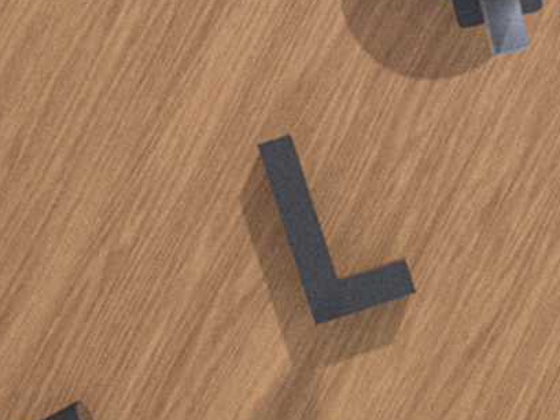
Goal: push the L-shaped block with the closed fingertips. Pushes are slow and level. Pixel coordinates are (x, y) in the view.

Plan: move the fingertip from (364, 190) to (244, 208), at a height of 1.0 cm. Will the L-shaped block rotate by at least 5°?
Yes
